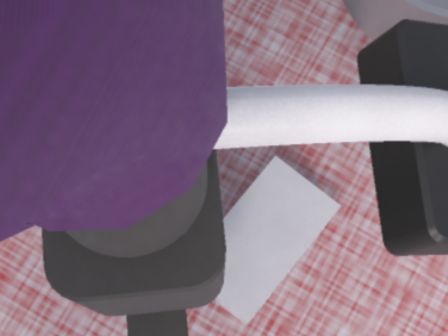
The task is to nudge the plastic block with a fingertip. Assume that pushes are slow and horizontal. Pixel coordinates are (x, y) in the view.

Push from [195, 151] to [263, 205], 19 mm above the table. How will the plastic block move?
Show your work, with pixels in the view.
In the view, it goes mostly right.
The center of mass is at [260, 241].
The push's line passes above the center of mass.
Pushing right, above the center of mass, turns it clockwise.
Answer: It slides, and turns clockwise by about 20° (seen from above).
